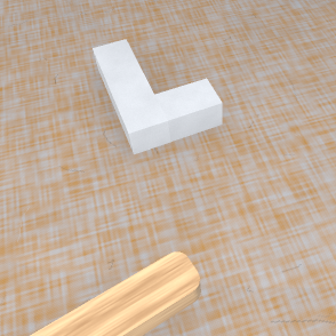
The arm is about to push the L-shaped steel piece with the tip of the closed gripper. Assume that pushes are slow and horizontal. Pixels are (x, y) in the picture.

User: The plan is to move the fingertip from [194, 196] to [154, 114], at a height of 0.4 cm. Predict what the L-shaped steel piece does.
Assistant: It slides along with almost no turn.
